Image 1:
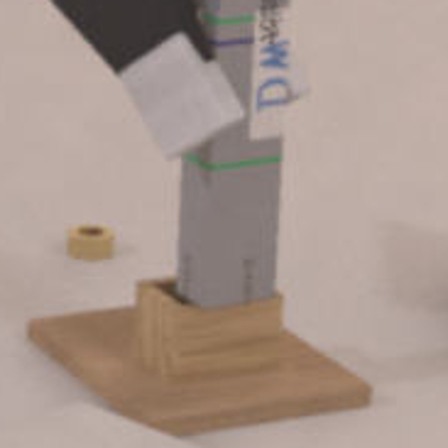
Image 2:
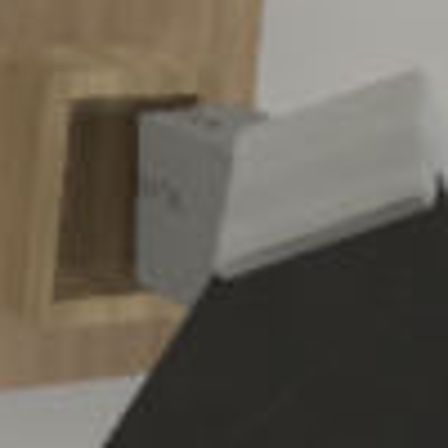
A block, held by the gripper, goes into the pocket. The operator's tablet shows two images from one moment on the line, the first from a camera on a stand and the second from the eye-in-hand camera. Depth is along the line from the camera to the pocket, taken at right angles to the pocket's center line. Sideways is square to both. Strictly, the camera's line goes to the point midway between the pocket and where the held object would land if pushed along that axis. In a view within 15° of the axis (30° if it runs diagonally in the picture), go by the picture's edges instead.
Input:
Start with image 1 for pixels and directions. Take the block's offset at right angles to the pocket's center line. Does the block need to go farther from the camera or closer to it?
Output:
Farther from the camera, by 4.9 mm.
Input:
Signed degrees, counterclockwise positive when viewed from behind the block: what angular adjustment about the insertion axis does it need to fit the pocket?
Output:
-5
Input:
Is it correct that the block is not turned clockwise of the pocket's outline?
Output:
Yes
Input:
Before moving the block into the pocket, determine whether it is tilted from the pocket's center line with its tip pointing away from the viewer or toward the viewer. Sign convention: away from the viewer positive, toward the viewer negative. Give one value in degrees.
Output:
0
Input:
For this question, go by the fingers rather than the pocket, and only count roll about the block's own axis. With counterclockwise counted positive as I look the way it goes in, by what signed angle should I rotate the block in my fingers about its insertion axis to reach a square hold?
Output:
27°
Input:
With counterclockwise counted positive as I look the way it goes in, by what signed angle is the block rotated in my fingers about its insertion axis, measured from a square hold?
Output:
-27°
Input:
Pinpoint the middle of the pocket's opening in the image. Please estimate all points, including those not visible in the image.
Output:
(209, 289)
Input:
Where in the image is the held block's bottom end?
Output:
(225, 297)
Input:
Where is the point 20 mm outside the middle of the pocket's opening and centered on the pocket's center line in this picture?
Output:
(214, 188)
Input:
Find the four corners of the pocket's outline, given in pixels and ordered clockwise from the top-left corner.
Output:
(150, 283), (236, 272), (268, 294), (182, 305)
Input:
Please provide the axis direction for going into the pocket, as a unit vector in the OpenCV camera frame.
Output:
[-0.05, 0.96, 0.29]
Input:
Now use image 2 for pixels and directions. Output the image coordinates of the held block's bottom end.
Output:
(183, 189)
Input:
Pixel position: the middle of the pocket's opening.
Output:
(127, 195)
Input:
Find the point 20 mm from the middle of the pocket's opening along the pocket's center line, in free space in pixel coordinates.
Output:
(235, 247)
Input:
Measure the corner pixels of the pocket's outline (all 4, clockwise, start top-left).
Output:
(70, 97), (199, 94), (182, 290), (51, 302)
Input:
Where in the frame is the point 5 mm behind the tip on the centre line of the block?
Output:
(209, 201)
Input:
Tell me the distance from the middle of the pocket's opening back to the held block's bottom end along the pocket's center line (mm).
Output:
0.2
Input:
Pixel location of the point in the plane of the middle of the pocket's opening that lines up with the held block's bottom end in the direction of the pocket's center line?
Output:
(183, 189)
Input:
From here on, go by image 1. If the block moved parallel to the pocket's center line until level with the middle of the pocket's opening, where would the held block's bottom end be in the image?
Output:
(225, 298)
